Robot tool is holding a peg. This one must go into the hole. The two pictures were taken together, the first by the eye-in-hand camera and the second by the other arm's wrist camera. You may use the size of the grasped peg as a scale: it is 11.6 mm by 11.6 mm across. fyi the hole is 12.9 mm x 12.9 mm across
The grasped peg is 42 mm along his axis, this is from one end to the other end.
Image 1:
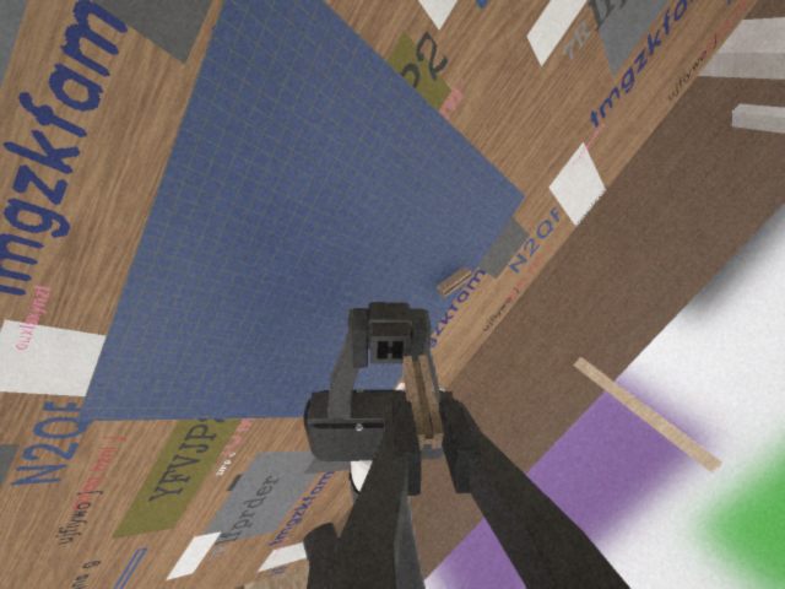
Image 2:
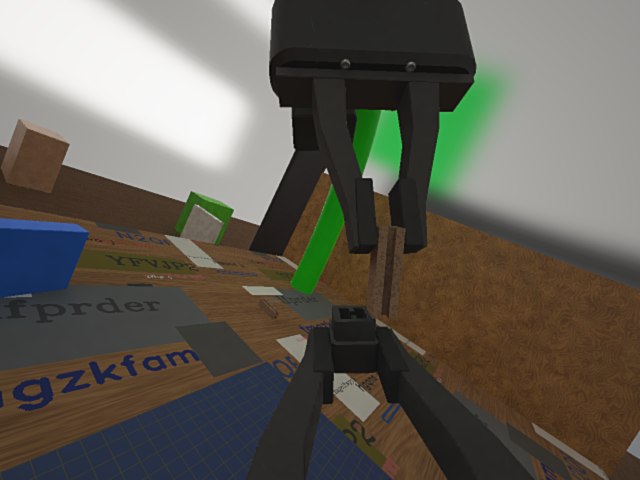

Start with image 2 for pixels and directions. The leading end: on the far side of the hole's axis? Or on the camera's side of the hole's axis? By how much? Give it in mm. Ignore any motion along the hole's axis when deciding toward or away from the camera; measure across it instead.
3.9 mm to the camera's side
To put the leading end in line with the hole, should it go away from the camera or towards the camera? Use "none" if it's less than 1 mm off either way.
away
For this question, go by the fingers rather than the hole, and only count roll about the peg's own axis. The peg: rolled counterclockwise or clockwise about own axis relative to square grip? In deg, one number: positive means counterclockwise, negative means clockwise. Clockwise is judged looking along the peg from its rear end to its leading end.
0
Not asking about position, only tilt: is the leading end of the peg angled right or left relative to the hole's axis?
left
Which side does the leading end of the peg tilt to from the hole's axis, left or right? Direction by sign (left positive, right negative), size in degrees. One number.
2
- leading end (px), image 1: (414, 363)
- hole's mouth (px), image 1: (390, 350)
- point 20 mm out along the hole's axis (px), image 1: (391, 383)
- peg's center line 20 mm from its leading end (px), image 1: (420, 396)
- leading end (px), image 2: (381, 313)
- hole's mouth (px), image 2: (352, 312)
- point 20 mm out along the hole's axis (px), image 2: (353, 274)
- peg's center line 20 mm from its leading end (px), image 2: (384, 272)
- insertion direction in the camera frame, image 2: [-0.01, 0.99, 0.14]
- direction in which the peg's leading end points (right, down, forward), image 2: [-0.05, 0.99, 0.14]
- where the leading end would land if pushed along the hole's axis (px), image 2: (380, 318)
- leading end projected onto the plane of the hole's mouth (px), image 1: (413, 359)
